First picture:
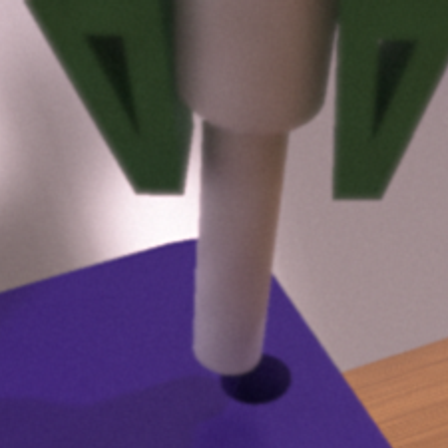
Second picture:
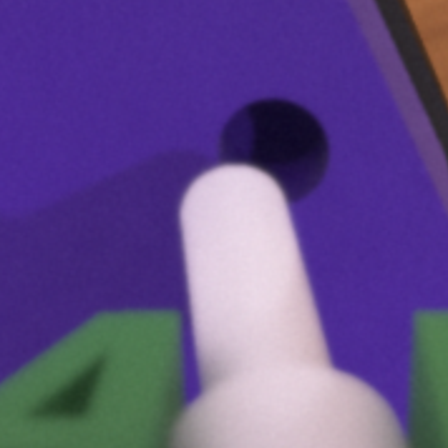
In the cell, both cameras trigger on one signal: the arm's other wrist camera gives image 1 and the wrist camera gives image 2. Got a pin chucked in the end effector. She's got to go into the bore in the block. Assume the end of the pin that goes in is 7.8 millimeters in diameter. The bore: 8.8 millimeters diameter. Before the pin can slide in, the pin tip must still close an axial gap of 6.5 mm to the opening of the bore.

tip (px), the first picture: (227, 348)
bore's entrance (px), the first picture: (255, 378)
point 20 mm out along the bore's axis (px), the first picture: (248, 226)
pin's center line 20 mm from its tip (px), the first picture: (240, 190)
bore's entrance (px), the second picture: (273, 153)
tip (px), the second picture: (233, 214)
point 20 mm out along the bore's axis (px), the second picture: (268, 263)
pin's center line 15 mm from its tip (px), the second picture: (254, 319)
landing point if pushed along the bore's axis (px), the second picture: (237, 182)
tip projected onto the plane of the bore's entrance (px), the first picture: (231, 391)
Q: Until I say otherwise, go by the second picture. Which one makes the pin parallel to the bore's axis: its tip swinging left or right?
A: right
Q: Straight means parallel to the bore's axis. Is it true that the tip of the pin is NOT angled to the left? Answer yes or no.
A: no
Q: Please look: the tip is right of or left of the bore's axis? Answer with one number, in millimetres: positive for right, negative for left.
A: -3
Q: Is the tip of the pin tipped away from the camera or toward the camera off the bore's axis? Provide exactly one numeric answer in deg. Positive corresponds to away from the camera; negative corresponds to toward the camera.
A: -3
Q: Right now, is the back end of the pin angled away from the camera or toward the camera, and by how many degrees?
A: Away from the camera, 3 degrees
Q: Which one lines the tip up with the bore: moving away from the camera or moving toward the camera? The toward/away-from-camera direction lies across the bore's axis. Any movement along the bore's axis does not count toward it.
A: toward
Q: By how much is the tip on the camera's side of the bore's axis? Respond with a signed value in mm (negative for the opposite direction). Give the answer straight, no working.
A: -3
